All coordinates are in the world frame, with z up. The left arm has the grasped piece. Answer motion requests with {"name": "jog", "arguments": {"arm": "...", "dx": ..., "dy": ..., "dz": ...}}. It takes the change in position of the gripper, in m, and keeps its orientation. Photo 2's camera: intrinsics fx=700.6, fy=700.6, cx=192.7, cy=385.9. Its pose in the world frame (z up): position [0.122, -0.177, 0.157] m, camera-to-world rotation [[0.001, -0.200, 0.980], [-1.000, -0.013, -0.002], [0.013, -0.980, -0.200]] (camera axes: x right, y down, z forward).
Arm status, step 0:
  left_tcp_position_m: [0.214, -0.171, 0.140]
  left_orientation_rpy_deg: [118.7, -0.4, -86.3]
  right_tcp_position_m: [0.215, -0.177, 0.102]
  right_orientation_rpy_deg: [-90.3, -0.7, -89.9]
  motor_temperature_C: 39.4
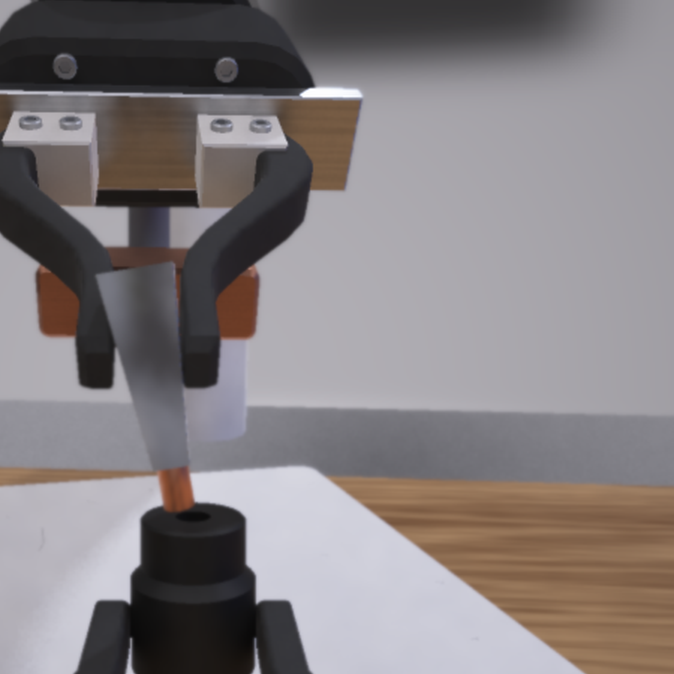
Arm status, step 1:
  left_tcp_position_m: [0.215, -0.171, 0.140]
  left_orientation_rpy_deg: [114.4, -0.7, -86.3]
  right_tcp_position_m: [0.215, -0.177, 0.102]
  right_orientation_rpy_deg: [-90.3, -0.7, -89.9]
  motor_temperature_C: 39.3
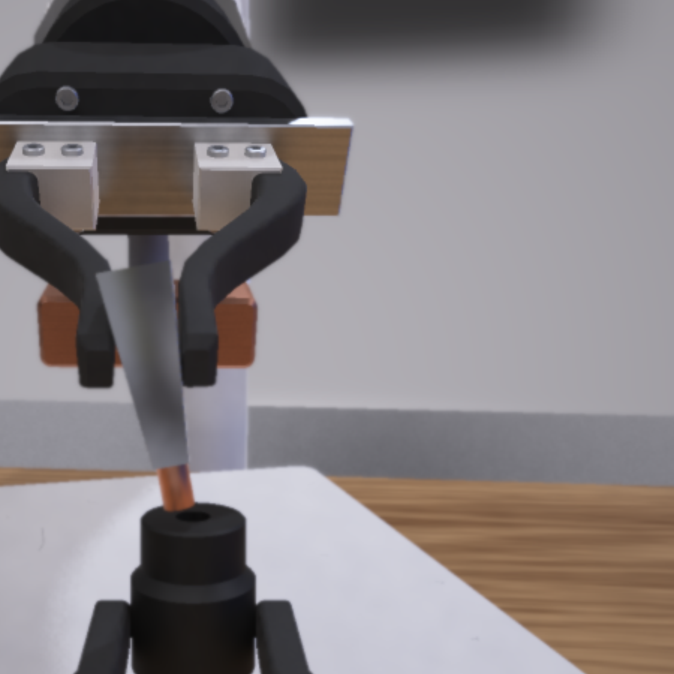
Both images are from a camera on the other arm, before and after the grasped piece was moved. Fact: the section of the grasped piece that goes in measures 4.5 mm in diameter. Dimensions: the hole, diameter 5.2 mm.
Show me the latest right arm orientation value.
[-90.3, -0.7, -89.9]
